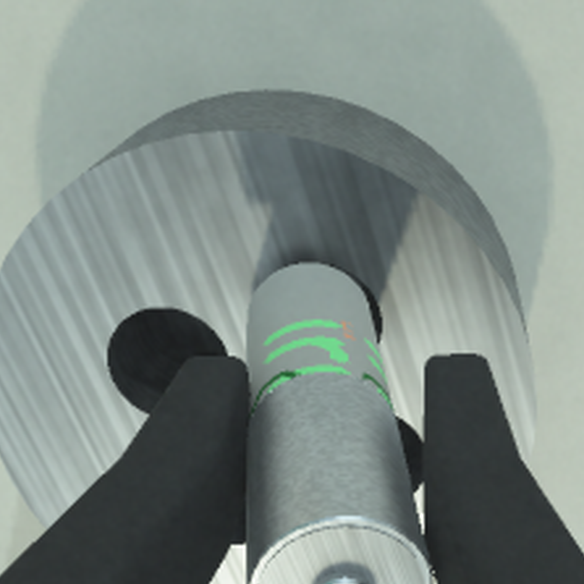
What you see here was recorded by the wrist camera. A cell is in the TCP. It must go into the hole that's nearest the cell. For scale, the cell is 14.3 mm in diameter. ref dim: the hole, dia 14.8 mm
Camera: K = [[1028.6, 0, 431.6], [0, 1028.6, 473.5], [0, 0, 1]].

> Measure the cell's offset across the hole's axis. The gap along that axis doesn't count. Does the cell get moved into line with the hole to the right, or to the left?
right

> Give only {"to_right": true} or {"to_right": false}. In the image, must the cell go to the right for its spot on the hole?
{"to_right": true}

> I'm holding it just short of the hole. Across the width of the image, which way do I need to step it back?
To the right.

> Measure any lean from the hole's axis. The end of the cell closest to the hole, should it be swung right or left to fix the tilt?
It should be swung right.

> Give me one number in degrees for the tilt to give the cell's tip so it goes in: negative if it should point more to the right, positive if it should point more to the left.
-10°

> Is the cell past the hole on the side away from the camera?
No

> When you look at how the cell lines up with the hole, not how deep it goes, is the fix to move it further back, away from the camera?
Yes

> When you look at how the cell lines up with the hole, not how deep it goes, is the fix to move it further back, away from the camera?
Yes
